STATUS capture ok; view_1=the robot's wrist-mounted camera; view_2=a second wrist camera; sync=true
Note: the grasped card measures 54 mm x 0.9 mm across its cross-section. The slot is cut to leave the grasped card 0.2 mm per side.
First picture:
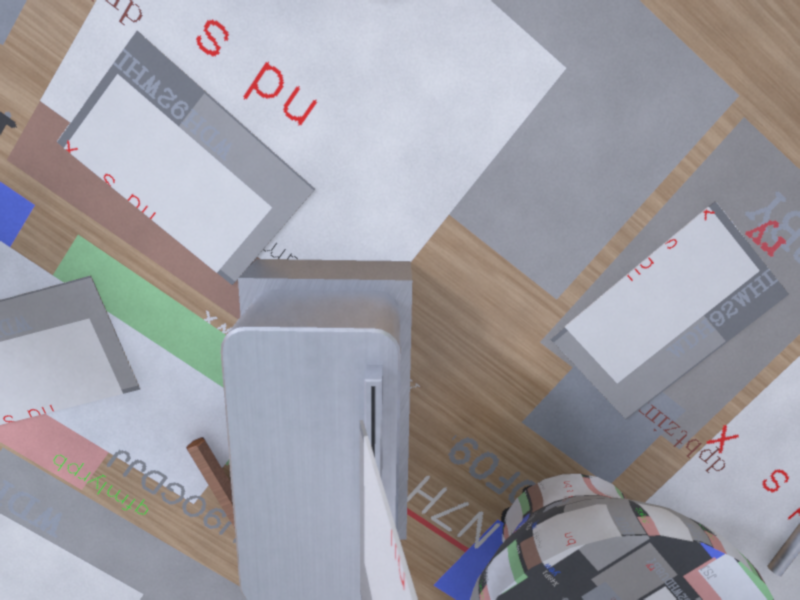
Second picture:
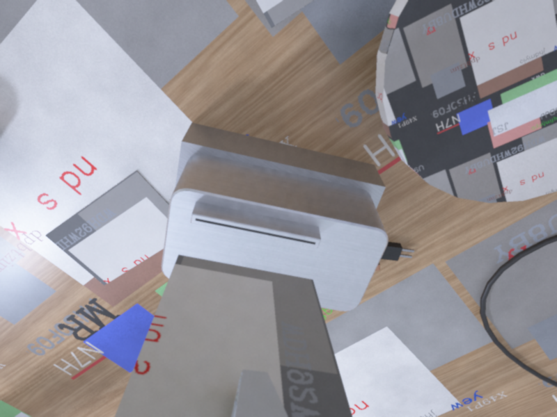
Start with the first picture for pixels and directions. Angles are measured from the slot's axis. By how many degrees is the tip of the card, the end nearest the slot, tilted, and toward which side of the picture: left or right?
11.8° to the left
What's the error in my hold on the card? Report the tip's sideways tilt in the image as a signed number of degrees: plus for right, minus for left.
-11.8°
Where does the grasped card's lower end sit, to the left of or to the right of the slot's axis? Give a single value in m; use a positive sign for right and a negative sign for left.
-0.0023
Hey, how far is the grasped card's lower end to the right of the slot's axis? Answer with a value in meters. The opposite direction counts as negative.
-0.0023
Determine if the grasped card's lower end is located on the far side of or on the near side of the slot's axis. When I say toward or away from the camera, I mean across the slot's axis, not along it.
Near side
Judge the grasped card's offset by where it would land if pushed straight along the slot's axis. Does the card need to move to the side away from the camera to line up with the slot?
Yes
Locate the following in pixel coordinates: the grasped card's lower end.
x=361, y=510
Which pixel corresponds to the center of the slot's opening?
x=373, y=467
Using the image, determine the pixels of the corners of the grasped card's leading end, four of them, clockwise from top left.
x=359, y=424, x=362, y=424, x=363, y=587, x=360, y=587
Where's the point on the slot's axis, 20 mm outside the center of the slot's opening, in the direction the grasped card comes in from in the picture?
x=370, y=509
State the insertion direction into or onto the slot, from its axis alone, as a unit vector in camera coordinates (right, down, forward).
[0.00, -0.30, 0.95]
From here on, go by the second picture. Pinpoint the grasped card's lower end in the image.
x=247, y=268
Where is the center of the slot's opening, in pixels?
x=256, y=231
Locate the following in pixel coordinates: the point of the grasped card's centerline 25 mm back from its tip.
x=246, y=302
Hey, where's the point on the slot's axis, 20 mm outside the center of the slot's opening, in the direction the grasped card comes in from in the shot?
x=254, y=259
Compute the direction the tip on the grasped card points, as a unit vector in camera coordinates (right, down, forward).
[-0.06, -0.32, 0.94]
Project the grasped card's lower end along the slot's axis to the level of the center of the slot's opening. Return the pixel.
x=250, y=234
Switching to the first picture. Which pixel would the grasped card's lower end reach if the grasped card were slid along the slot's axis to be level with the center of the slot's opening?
x=365, y=460
